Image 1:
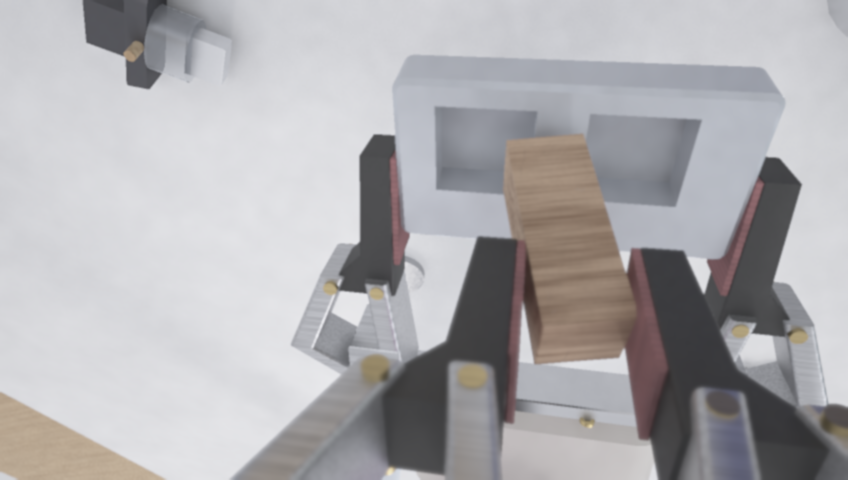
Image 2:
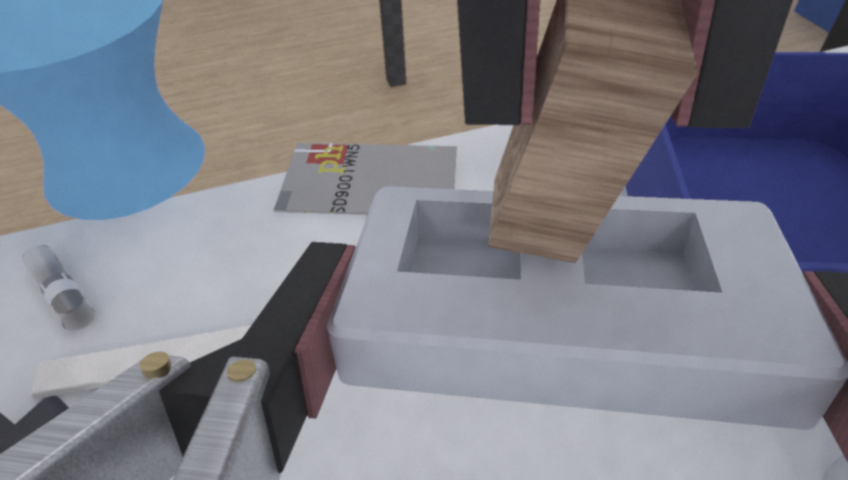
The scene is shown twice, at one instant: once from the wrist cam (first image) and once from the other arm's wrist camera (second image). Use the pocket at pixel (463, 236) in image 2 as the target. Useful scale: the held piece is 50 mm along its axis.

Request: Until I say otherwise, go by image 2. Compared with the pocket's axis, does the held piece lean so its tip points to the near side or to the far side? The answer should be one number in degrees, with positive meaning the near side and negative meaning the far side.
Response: -15.4
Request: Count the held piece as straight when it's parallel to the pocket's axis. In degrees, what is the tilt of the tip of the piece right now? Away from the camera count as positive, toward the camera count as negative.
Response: +15.4°
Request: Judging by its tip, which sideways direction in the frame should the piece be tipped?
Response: Right
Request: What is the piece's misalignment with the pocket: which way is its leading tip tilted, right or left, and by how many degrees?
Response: Left, 11.7 degrees
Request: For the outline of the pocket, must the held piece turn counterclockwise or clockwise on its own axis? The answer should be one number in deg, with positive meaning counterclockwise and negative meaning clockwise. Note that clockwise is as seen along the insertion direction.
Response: -1.2
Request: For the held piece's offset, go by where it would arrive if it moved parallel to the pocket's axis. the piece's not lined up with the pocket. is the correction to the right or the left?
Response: to the left
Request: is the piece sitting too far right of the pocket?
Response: yes
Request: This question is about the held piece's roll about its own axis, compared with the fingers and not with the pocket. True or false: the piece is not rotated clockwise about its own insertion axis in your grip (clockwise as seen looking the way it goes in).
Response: False
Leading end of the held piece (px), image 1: (540, 162)
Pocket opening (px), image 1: (483, 153)
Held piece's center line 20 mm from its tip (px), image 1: (555, 225)
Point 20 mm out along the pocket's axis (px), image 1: (475, 197)
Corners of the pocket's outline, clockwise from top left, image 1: (434, 106), (537, 111), (528, 196), (436, 189)
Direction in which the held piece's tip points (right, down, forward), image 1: [-0.05, -0.81, 0.59]
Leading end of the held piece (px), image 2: (533, 220)
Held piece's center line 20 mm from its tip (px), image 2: (562, 157)
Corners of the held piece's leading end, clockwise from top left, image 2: (494, 180), (574, 195), (575, 263), (487, 247)
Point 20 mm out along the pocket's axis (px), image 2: (462, 158)
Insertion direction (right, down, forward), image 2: [0.06, 0.77, 0.63]
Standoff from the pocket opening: 5 mm
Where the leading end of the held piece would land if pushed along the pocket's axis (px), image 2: (531, 236)
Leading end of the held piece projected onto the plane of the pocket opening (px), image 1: (541, 153)
